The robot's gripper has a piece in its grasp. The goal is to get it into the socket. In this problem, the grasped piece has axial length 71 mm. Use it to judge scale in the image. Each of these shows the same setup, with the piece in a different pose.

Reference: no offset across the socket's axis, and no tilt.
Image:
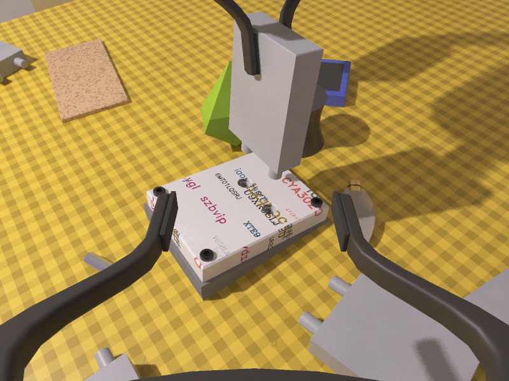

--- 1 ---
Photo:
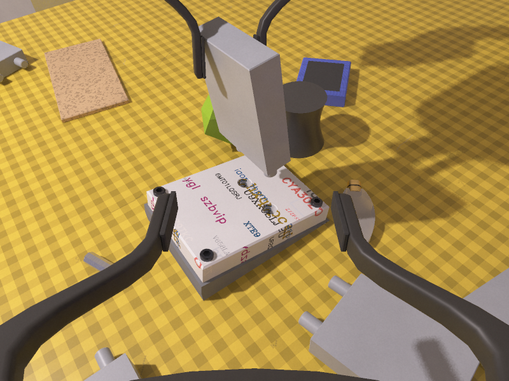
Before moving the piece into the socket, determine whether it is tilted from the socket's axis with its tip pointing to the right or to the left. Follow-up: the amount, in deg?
12.0° right
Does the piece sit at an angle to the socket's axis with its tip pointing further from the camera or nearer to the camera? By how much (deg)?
8.9° further
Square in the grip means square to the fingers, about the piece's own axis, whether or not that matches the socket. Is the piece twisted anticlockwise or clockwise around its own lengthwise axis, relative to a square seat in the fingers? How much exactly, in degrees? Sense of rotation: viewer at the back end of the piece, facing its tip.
23.4° anticlockwise
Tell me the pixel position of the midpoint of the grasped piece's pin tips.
(256,160)
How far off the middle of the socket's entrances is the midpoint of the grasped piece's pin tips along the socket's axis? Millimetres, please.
24.8 mm

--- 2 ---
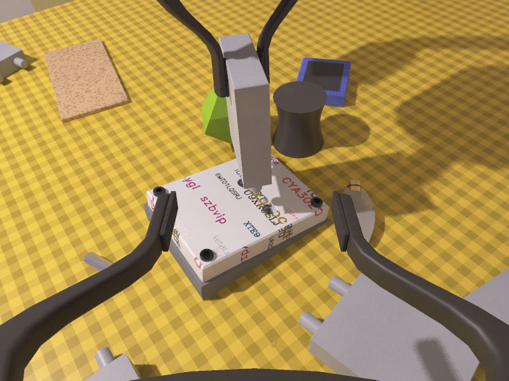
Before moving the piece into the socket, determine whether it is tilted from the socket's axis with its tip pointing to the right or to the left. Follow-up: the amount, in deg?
7.1° right
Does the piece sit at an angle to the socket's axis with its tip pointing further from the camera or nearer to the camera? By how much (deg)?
5.9° further
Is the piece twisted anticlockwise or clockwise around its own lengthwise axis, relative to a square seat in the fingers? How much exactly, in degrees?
23.6° clockwise
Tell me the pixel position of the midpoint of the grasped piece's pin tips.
(251,172)
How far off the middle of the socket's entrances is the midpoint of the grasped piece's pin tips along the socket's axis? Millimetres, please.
12.9 mm

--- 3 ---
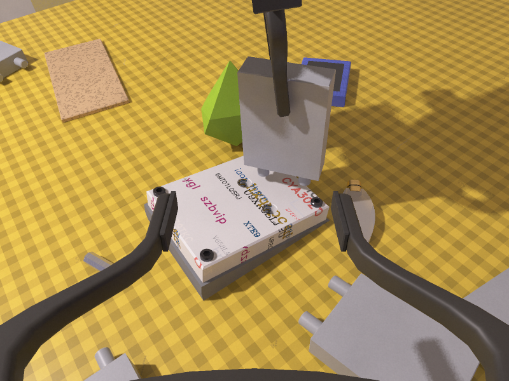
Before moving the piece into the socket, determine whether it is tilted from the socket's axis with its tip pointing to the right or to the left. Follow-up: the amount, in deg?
6.1° right
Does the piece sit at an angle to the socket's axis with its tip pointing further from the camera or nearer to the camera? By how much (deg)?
5.6° further
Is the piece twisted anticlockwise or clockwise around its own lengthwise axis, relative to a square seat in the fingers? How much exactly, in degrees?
21.4° clockwise
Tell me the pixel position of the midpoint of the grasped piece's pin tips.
(283,177)
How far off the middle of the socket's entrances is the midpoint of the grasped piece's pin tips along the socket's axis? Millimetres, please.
5.7 mm

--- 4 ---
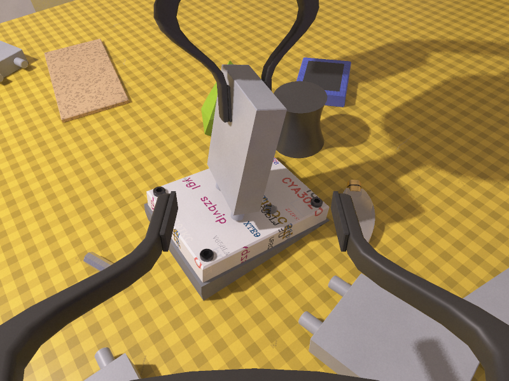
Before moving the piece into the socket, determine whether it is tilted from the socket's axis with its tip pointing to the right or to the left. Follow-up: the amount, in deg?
6.0° left
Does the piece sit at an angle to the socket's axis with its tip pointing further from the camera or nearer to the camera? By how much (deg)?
3.9° nearer
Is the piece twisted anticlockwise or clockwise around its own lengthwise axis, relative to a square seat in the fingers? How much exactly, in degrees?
0.1° anticlockwise
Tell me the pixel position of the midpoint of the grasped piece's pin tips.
(228,201)
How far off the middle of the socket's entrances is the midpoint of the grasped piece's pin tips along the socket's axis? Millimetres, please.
0.7 mm

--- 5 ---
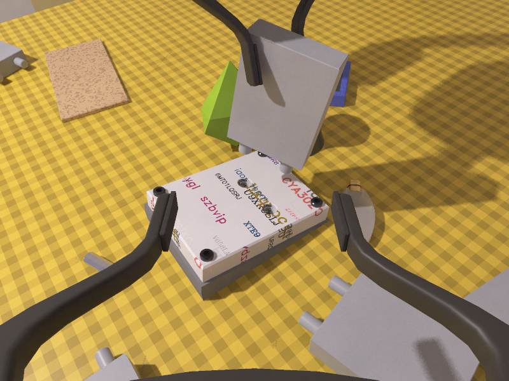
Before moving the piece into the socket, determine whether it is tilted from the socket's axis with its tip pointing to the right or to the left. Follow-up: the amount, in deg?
5.7° left
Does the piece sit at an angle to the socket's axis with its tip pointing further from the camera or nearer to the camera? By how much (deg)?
5.7° further
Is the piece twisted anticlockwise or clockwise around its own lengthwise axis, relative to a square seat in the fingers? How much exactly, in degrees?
29.9° anticlockwise
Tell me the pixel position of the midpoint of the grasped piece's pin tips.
(264,160)
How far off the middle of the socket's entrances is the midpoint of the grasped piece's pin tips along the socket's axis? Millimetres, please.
22.1 mm
